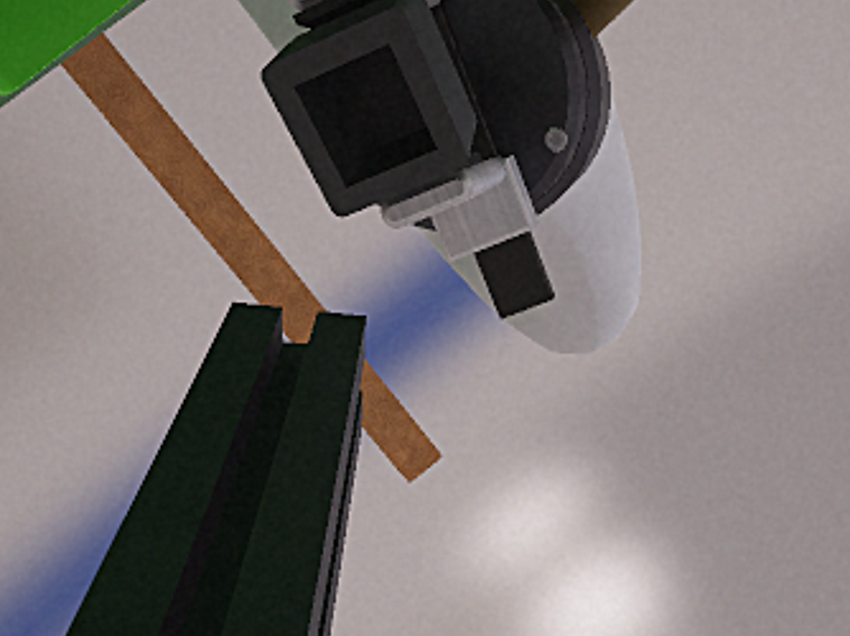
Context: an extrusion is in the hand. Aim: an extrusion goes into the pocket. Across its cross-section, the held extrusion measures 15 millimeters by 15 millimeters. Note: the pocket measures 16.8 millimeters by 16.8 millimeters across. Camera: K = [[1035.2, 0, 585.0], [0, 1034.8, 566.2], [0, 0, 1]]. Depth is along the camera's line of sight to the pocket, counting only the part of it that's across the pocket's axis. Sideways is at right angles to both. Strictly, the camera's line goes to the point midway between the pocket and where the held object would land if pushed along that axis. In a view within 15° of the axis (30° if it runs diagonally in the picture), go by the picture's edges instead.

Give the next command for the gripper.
Swing the extrusion's back end 2.4° left and 5.5° to the far side, pivoting on its leading end. Twist it 30.2° counterclockwise, as seen from its back end. Move the extrusion 6.5 mm left and 11.8 mm to the near side. Then slide it straight in.
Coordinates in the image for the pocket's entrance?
[366, 118]
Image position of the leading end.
[300, 369]
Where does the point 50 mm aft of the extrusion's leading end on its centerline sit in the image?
[226, 615]
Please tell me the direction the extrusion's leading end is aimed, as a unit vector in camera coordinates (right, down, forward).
[-0.11, -0.55, 0.83]
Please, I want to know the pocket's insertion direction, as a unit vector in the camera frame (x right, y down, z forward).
[-0.02, -0.60, 0.80]
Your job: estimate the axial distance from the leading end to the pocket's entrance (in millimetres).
61.6 mm
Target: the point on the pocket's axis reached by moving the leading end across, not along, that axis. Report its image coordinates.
[287, 259]
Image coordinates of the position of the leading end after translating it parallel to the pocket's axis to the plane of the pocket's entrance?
[372, 203]
